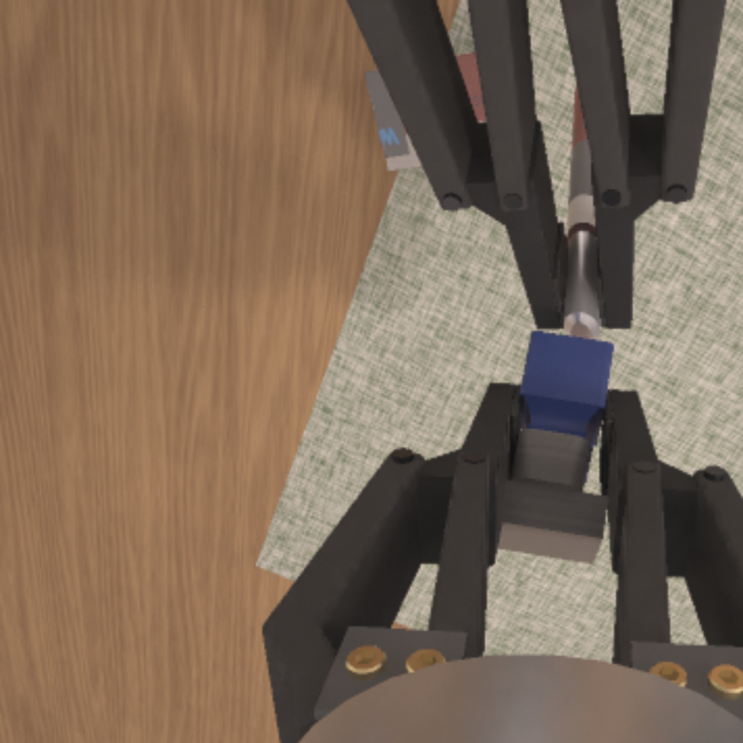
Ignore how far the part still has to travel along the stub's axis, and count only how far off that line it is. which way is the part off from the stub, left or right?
left
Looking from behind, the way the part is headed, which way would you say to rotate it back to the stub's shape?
Counterclockwise.
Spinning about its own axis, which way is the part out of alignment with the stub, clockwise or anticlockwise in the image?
It's out clockwise.
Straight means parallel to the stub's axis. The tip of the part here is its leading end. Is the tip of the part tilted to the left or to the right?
The tip is tilted to the right.
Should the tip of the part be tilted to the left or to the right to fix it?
The tip should be tilted to the left.
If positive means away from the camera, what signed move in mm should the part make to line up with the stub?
+3 mm
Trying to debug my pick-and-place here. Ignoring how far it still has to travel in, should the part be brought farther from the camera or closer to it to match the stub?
Farther
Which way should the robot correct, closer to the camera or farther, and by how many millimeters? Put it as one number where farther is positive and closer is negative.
+3 mm
